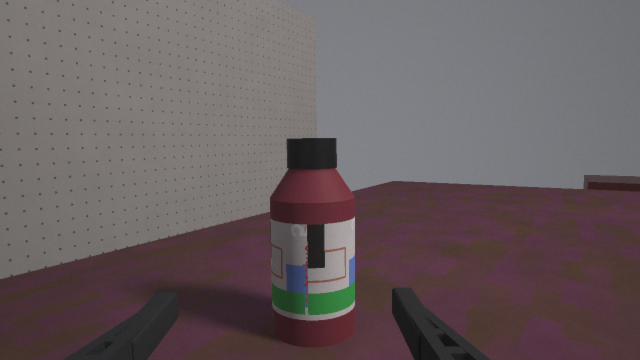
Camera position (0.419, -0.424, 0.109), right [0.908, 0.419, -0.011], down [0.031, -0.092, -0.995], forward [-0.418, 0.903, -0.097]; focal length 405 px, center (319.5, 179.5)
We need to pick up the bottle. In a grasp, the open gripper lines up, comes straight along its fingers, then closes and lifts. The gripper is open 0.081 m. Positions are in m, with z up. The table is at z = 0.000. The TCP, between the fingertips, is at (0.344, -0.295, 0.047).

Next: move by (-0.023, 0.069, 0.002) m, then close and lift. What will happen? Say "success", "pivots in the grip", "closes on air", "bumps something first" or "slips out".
success

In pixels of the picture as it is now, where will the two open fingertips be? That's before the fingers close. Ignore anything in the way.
(238, 248) and (383, 246)

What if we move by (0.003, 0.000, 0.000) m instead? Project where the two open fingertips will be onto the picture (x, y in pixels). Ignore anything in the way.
(183, 306) and (398, 302)

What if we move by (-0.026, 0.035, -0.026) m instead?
(192, 322) and (357, 318)
